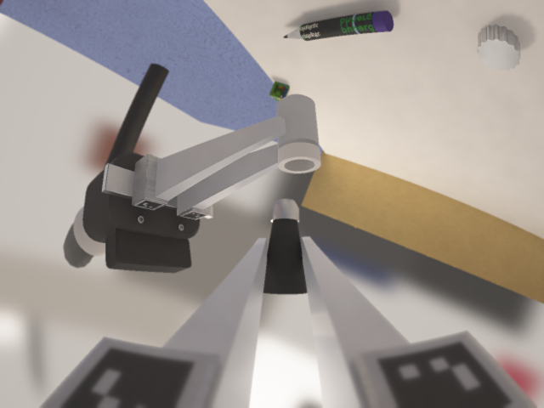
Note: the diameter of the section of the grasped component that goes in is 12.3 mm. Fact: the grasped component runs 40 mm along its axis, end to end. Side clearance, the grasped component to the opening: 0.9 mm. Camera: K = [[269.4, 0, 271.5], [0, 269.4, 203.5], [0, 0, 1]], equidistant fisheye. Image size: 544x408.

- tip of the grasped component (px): x=285, y=201
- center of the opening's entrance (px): x=299, y=165
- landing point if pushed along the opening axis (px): x=284, y=167

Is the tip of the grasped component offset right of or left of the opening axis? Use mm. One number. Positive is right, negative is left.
-7

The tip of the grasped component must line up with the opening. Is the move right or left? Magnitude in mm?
right, 7 mm
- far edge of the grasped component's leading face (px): x=285, y=203
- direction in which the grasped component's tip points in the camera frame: [0.02, -0.97, 0.25]
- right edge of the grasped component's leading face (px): x=294, y=201

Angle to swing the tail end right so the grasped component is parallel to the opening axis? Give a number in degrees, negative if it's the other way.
+2.0

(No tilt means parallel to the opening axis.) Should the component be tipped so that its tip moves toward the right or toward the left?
Its tip should move toward the left.
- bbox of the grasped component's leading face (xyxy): [276, 198, 294, 203]

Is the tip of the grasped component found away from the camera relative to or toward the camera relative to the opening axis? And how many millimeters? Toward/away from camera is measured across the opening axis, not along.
away, 2 mm
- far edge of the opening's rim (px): x=299, y=171
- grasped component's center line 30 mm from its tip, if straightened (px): x=286, y=269
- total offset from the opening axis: 7 mm
